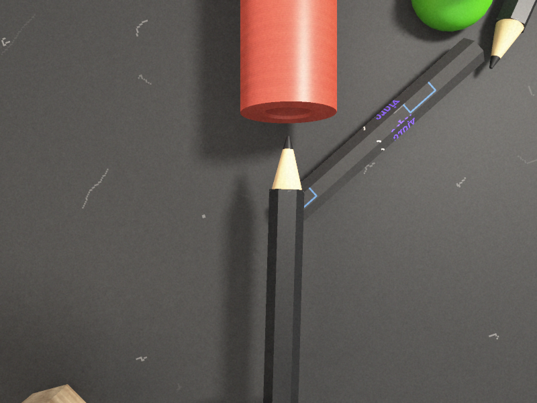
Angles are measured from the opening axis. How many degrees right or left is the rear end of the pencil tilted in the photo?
1.6° left.
